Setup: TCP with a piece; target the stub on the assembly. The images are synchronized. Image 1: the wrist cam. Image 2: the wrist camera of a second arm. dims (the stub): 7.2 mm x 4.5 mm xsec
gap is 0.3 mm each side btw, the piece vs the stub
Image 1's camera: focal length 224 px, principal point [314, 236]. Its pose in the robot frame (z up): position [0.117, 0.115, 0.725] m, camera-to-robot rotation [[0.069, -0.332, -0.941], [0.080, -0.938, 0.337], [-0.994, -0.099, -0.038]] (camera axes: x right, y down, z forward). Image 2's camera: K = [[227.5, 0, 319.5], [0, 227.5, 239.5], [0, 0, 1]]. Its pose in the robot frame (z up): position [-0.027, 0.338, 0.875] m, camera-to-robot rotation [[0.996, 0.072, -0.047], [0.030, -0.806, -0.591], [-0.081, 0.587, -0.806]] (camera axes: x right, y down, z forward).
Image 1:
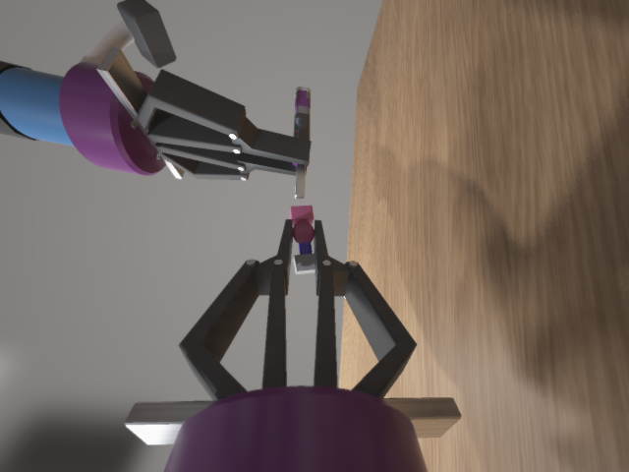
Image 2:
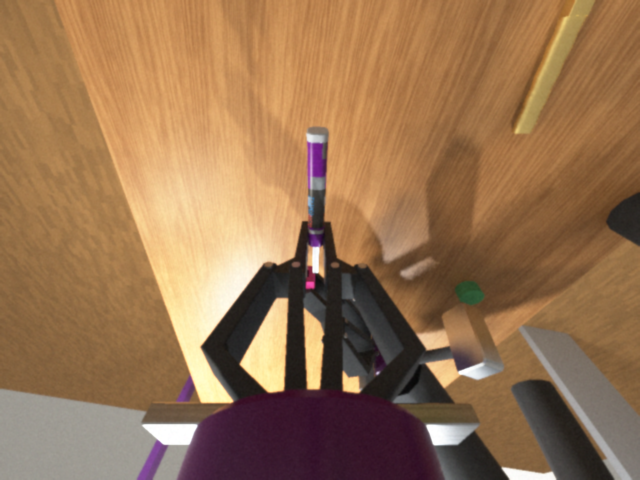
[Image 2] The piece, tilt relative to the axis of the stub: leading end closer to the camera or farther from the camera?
closer
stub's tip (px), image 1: [299, 197]
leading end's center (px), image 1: [300, 209]
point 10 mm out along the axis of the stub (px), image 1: [299, 209]
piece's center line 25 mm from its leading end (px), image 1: [304, 238]
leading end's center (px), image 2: [306, 273]
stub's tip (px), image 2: [315, 269]
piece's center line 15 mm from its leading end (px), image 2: [306, 282]
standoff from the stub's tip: 6.4 mm
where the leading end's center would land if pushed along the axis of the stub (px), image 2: [306, 268]
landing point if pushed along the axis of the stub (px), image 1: [300, 202]
